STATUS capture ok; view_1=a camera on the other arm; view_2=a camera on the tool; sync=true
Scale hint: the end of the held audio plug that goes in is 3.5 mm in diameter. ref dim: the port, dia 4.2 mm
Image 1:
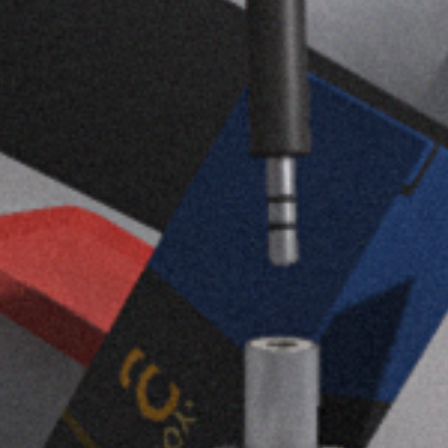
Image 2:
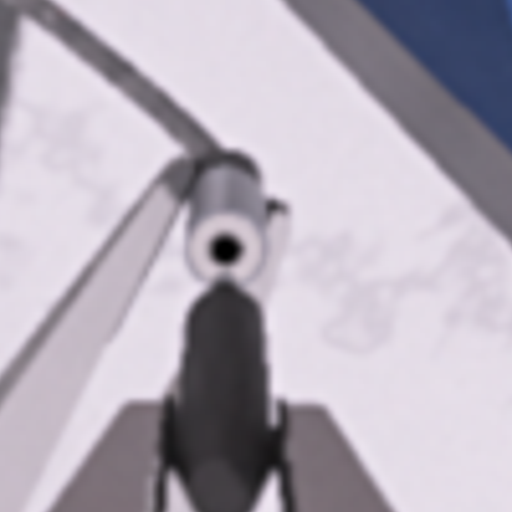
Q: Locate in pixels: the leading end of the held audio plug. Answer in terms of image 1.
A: (283, 263)
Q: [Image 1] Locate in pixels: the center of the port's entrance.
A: (281, 344)
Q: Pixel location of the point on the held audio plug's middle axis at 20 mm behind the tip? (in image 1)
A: (278, 108)
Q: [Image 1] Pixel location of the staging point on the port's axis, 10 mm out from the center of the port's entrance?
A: (282, 266)
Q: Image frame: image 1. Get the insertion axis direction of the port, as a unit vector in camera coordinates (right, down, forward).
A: [-0.01, 1.00, 0.01]
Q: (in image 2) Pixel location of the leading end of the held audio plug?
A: (225, 286)
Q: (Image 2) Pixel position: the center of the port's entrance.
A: (225, 249)
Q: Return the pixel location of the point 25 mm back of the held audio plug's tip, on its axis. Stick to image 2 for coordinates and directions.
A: (224, 362)
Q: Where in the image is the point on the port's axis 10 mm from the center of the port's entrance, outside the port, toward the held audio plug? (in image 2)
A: (225, 283)
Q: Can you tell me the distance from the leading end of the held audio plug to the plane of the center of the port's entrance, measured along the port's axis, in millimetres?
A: 10 mm
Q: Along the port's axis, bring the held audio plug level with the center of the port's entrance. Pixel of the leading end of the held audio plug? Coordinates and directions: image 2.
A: (225, 250)
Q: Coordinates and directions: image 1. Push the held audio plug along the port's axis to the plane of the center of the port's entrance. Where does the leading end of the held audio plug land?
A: (282, 344)
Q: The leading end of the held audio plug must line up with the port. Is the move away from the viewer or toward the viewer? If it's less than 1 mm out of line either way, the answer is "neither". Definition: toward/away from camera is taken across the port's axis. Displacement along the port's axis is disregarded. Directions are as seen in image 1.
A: neither
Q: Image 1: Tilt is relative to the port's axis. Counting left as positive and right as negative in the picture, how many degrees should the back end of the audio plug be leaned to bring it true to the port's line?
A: -2.6°
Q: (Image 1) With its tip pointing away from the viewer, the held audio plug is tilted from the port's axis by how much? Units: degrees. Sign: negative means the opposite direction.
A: -5.9
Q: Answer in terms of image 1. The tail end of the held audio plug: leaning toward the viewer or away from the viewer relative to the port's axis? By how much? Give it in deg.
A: away, 5.9°
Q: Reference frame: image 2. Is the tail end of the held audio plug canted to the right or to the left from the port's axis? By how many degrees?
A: right, 0.2°
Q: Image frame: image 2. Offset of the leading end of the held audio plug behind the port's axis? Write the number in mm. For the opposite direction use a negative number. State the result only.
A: 0
